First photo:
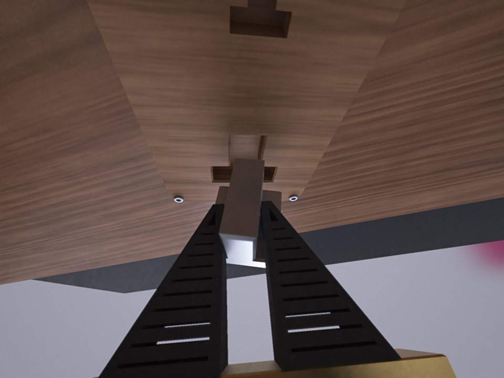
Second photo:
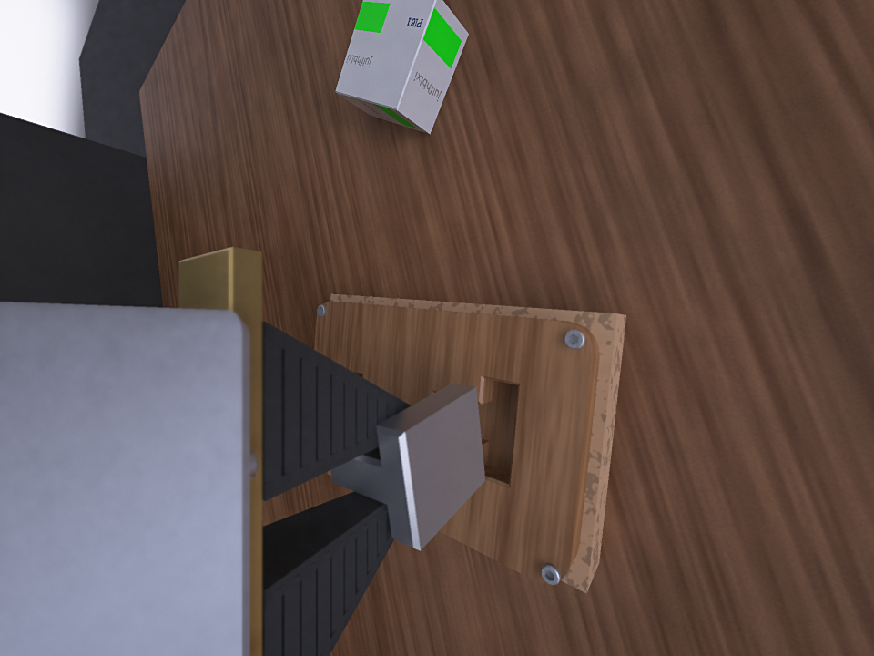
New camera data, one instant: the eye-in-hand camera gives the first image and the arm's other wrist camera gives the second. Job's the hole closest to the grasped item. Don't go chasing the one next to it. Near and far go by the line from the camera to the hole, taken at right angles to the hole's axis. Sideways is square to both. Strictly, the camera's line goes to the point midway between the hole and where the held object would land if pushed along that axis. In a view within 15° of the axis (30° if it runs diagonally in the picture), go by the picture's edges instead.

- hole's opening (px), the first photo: (245, 162)
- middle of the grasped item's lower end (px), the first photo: (250, 179)
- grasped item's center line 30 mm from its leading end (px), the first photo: (241, 236)
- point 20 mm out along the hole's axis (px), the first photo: (247, 192)
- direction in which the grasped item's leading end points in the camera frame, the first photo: [0.11, -0.81, 0.57]
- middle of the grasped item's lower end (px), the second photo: (442, 425)
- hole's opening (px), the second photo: (468, 423)
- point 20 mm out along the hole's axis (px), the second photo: (438, 435)
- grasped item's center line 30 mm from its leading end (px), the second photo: (383, 466)
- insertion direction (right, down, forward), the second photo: [0.58, 0.00, 0.82]
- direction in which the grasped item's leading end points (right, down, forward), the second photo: [0.58, -0.19, 0.79]
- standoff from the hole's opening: 14.0 mm
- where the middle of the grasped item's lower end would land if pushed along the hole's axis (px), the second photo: (462, 417)
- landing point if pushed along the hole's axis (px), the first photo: (248, 158)

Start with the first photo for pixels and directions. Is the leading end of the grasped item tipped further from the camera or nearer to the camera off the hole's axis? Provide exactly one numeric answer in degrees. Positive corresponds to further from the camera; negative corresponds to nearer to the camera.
1

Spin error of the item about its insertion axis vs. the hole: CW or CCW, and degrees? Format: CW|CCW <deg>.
CCW 6

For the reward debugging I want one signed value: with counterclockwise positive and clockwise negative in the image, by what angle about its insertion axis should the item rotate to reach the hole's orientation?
-6°

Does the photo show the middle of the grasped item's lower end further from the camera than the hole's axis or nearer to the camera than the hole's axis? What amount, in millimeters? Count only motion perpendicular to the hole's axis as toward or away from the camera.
nearer, 2.4 mm

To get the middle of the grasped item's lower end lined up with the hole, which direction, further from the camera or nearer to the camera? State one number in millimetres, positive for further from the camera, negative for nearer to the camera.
2.4

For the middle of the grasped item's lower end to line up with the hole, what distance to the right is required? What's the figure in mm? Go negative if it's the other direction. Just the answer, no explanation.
-2.0

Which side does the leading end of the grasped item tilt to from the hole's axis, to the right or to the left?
right

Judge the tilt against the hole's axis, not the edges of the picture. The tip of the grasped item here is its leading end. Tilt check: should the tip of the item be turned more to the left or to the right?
left

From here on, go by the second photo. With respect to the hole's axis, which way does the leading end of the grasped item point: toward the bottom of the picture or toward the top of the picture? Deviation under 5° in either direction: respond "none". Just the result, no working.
up
